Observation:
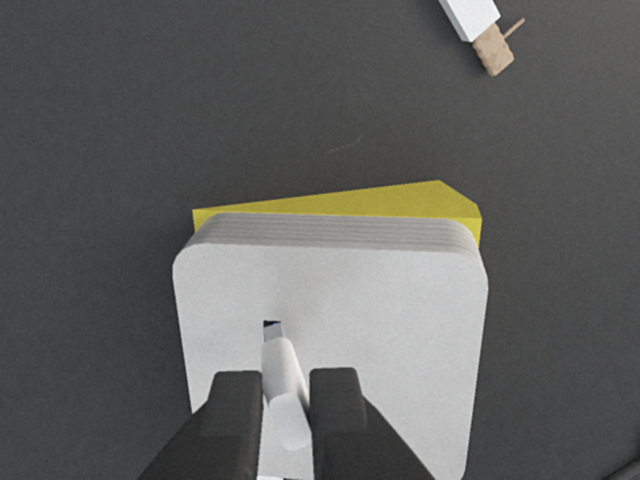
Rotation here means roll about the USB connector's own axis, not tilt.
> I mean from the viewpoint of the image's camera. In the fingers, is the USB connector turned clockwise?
No

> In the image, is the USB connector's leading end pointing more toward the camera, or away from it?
Away

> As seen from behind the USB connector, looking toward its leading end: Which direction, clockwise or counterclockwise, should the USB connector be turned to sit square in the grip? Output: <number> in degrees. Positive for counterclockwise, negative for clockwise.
-17

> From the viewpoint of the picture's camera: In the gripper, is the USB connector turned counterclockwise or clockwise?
Counterclockwise
